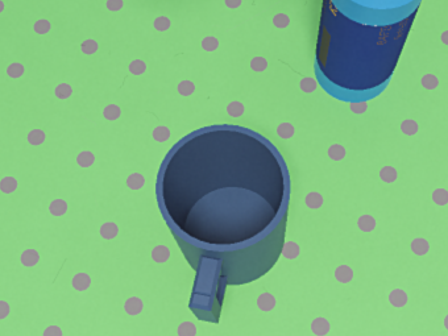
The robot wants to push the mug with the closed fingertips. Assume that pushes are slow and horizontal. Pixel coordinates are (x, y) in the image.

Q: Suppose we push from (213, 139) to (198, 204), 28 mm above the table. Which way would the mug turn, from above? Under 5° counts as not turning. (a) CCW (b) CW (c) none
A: a
